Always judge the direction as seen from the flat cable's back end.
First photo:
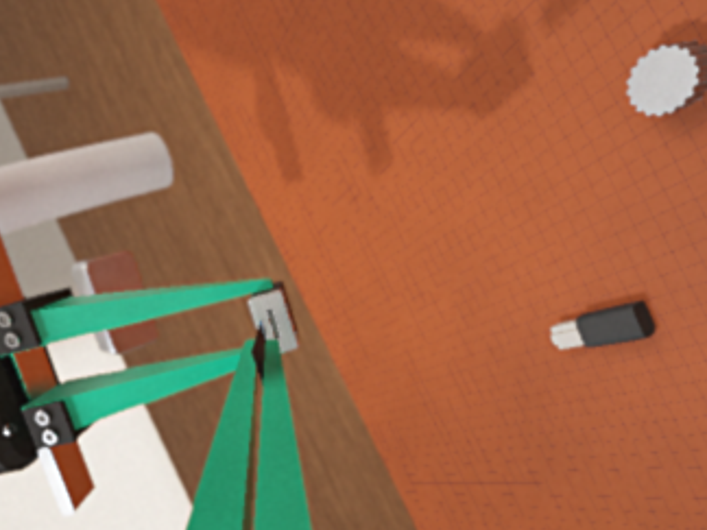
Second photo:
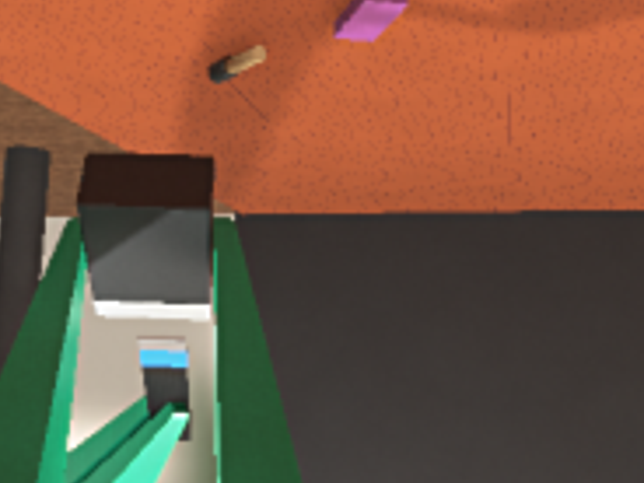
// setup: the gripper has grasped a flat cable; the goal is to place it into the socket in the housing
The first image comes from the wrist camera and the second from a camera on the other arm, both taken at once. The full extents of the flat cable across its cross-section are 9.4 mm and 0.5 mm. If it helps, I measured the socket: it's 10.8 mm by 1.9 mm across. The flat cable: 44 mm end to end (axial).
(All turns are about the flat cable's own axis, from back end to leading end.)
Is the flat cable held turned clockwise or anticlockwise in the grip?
anticlockwise
